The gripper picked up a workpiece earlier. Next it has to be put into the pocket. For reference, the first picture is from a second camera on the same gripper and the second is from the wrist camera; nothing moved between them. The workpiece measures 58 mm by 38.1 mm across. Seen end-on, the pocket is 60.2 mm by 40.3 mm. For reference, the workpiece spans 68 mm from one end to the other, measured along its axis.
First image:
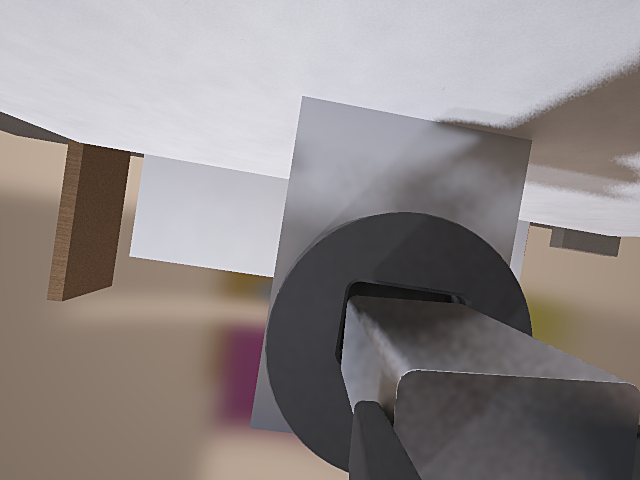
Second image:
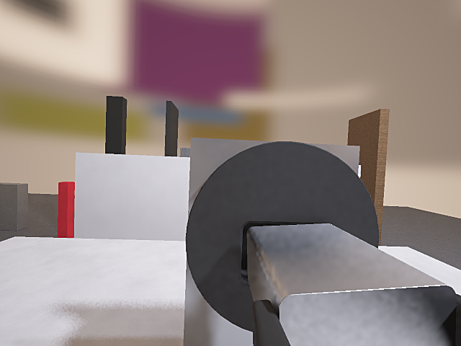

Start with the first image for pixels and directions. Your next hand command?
Roll the workpiece 3.8° clockwise, as seen from its rear end. Shift the workpiece 2 mm to the right and 2 mm toward the top of the picture. Then guide it straight in.
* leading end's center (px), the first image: (405, 339)
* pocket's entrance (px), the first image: (404, 330)
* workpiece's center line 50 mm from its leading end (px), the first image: (468, 408)
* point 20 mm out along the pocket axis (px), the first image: (422, 347)
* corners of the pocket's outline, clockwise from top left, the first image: (351, 280), (470, 298), (456, 378), (337, 362)
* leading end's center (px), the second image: (291, 253)
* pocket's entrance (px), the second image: (286, 254)
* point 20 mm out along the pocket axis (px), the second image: (297, 269)
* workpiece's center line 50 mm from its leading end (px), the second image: (336, 308)
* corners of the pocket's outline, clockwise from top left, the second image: (243, 223), (330, 225), (327, 283), (240, 283)
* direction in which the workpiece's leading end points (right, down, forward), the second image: [-0.06, -0.03, 1.00]
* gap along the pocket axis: 5 mm
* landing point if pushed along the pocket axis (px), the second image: (288, 250)
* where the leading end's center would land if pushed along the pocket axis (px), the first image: (400, 335)
